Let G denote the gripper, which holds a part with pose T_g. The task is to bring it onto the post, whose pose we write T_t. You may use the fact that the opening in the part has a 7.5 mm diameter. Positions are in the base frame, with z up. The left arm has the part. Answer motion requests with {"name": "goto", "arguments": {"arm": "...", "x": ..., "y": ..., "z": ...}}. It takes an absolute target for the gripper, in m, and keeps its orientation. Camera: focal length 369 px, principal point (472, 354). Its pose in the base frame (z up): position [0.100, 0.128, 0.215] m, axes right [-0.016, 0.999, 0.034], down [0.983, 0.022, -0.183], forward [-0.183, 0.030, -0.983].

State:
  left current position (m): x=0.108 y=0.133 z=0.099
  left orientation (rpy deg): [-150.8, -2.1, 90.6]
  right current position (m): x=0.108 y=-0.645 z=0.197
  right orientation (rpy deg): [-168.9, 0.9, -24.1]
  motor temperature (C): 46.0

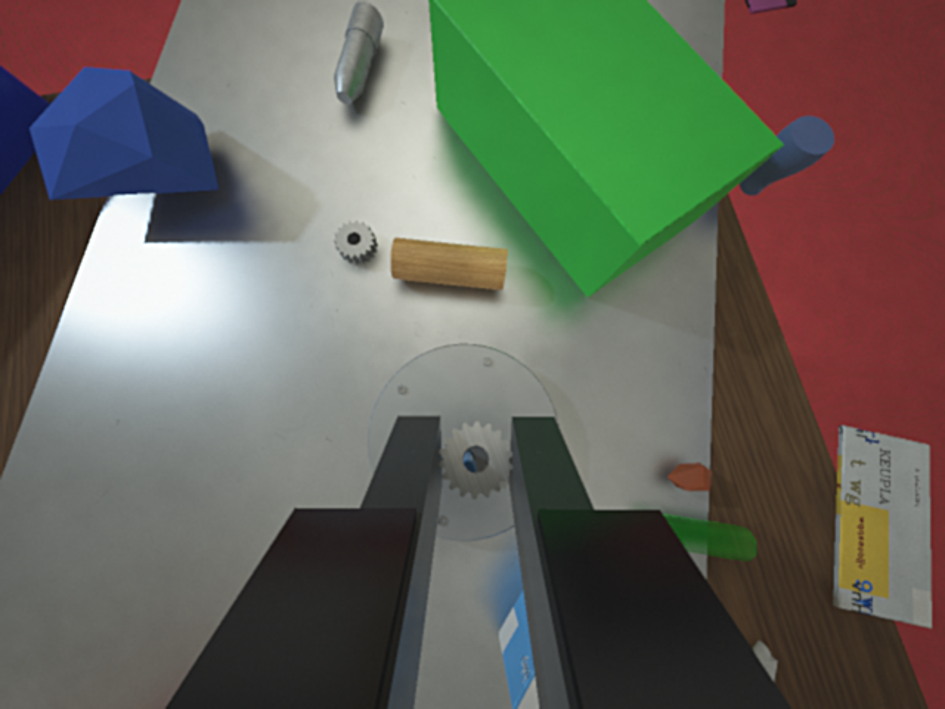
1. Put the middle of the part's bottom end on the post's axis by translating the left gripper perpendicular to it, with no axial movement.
{"name": "goto", "arguments": {"arm": "left", "x": 0.112, "y": 0.131, "z": 0.099}}
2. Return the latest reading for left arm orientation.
[-150.8, -2.1, 90.6]
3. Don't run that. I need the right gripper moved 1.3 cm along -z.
{"name": "goto", "arguments": {"arm": "right", "x": 0.108, "y": -0.645, "z": 0.184}}
